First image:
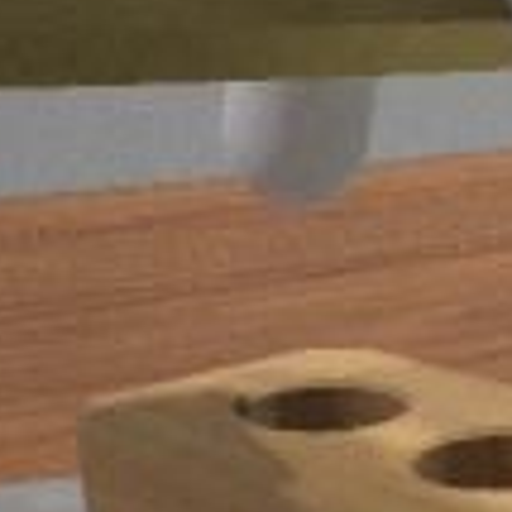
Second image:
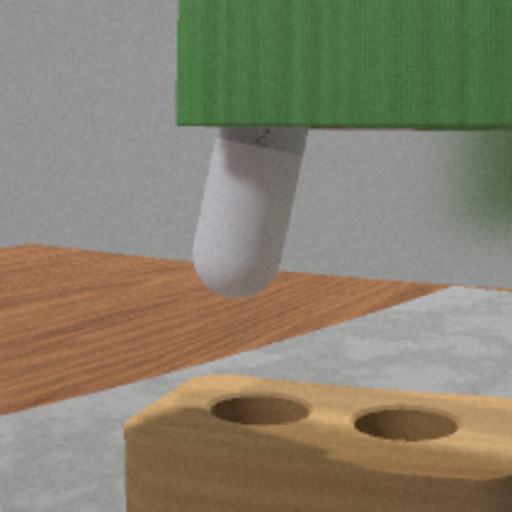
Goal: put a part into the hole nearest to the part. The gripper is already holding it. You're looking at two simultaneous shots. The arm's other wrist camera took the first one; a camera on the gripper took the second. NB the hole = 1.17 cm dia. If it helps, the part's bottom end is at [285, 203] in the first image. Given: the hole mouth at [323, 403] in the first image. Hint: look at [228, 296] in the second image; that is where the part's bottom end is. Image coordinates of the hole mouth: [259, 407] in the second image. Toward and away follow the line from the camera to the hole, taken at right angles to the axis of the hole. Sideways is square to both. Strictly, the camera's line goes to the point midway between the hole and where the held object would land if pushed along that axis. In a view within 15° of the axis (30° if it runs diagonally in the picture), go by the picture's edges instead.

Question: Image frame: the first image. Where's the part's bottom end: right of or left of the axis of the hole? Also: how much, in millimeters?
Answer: Left, 1.7 mm

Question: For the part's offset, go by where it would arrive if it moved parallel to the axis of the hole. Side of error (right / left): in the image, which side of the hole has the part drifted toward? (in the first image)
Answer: Left

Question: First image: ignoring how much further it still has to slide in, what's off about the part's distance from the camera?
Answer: it's too far

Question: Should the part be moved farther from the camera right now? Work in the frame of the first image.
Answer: No

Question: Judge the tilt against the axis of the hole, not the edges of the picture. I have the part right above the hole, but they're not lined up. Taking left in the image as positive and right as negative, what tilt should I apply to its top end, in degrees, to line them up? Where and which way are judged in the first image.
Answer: 10°

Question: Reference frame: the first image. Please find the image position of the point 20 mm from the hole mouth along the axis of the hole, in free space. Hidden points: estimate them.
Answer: [306, 105]

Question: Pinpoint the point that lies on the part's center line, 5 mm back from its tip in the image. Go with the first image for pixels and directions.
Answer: [295, 131]

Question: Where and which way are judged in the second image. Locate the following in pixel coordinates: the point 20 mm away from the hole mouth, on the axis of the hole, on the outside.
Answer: [263, 240]

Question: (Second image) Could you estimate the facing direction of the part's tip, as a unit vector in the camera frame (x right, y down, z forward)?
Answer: [-0.20, 0.98, -0.04]

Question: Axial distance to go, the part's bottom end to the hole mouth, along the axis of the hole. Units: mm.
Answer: 12.8 mm

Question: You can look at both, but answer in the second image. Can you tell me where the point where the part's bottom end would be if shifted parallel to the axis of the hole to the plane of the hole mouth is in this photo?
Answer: [226, 399]

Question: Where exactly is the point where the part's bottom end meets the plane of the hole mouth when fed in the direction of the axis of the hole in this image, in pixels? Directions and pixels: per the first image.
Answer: [297, 386]
